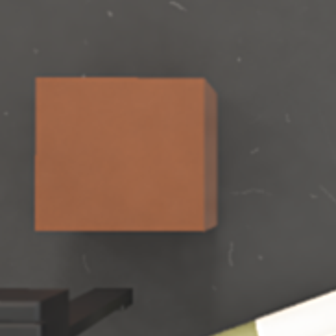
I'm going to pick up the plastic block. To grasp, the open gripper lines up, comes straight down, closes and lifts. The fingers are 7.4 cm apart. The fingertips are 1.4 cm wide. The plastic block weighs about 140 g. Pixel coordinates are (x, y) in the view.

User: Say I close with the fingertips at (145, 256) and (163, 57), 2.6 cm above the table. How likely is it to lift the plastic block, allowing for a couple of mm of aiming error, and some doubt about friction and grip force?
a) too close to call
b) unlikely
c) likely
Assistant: c
